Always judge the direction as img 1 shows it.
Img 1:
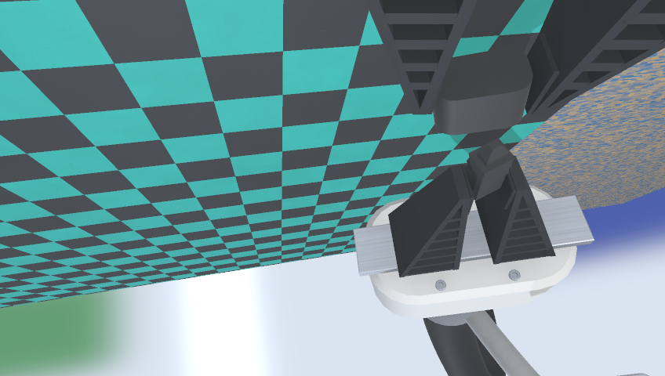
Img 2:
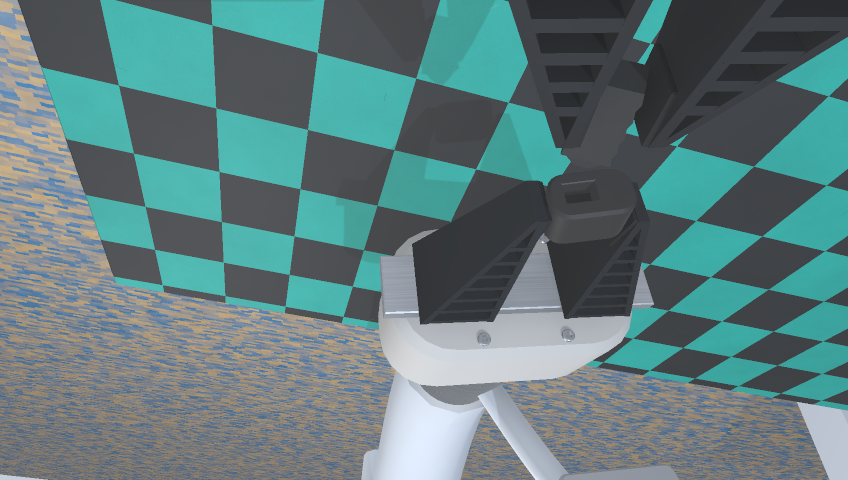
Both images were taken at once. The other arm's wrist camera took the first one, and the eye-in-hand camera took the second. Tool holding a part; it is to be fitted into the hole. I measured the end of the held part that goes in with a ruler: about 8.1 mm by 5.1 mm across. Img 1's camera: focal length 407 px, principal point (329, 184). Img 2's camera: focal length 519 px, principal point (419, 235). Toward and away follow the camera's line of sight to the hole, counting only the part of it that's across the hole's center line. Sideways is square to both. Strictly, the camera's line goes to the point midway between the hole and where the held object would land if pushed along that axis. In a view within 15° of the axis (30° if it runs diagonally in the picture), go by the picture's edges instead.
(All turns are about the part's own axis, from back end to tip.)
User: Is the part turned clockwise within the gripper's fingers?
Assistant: No
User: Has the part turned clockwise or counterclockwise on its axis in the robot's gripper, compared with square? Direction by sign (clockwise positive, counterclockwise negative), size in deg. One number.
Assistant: -19.6
